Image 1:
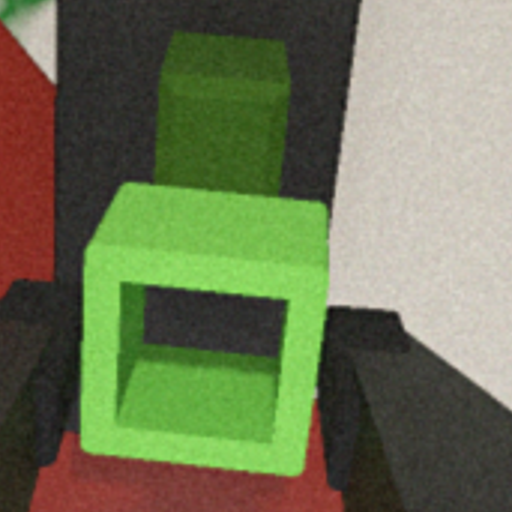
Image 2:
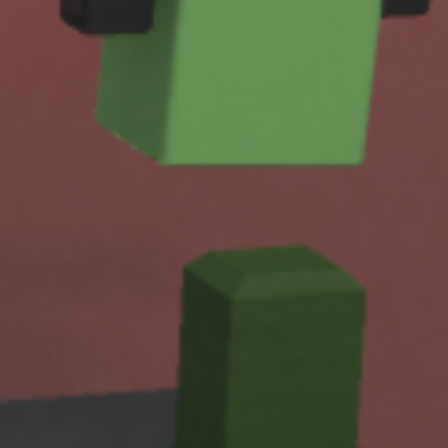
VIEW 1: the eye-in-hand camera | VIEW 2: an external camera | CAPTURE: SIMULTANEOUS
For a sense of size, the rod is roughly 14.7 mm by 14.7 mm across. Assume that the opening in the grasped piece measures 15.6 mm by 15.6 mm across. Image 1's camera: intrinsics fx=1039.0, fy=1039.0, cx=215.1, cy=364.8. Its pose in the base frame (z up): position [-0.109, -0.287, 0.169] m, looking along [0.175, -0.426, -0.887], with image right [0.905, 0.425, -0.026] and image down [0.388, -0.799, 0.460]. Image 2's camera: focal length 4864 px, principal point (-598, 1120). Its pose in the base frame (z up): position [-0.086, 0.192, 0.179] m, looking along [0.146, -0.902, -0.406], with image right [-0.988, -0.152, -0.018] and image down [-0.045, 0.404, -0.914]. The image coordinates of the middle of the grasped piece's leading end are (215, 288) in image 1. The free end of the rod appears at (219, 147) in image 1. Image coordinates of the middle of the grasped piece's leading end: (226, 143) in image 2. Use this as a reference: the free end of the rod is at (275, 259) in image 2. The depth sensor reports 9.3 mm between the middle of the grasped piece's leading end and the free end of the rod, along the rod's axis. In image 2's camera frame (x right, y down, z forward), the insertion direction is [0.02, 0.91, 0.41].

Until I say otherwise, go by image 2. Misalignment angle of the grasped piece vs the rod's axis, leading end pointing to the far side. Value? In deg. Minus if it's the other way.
-1.3
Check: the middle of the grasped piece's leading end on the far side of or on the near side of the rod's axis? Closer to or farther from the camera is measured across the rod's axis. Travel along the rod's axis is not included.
far side
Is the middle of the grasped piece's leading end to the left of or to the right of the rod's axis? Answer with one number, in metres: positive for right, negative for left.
-0.0057
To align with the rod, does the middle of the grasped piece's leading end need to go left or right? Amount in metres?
right, 0.0057 m
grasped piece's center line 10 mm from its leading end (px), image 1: (207, 326)
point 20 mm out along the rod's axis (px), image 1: (215, 204)
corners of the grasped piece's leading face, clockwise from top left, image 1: (119, 180), (328, 202), (303, 387), (112, 366)
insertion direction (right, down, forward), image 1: [0.03, -0.46, 0.89]
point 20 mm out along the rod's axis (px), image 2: (285, 67)
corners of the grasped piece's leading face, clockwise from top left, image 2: (91, 122), (287, 121), (365, 166), (163, 167)
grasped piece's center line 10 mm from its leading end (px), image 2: (236, 49)
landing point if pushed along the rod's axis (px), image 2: (222, 230)
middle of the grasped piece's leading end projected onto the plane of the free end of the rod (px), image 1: (217, 257)
